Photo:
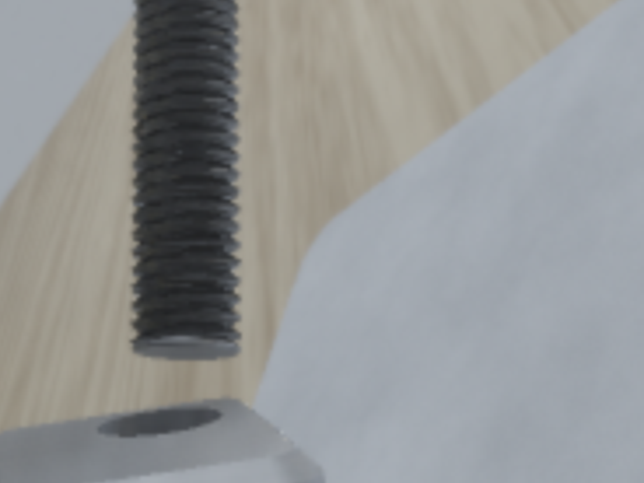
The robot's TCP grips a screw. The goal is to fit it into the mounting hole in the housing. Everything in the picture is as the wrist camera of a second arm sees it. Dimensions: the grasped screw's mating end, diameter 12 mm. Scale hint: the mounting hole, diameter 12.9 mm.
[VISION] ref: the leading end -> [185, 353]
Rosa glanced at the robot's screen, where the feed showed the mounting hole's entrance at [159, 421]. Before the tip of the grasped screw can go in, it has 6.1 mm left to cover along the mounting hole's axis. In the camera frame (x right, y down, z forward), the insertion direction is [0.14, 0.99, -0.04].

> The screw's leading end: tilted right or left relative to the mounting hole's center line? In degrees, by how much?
Left, 8 deg

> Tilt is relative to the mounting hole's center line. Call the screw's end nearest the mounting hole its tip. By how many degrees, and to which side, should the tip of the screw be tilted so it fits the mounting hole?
8° to the right

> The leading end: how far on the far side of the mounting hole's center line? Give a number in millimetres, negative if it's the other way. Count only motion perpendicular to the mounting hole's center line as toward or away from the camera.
3.0

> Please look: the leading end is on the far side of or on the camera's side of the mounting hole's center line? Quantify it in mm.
Far side, 3.0 mm

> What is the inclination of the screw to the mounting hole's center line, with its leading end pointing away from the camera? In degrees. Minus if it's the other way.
-16

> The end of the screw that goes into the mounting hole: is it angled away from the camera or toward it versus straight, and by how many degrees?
Toward the camera, 16°

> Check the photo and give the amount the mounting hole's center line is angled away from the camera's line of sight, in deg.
79 deg

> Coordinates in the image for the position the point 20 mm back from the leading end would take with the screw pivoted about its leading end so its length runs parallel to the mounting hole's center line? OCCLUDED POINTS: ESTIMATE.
[159, 162]

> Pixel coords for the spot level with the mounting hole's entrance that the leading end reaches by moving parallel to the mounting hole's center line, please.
[193, 411]
